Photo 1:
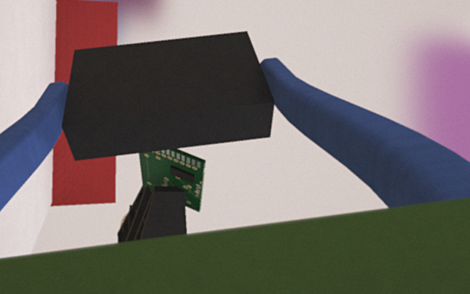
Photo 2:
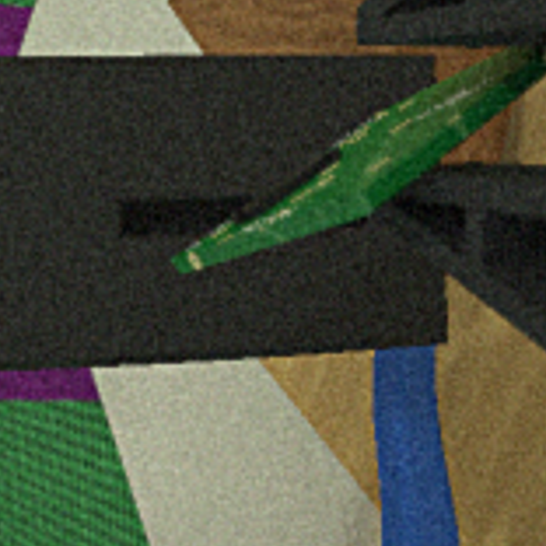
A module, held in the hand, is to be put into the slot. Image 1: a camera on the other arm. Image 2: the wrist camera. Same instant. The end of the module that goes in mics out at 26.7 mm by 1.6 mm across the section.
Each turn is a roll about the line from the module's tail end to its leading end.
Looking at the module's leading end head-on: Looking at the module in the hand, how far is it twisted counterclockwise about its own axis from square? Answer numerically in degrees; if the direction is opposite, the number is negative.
-31
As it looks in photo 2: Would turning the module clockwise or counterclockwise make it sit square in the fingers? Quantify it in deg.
Clockwise, 31 degrees
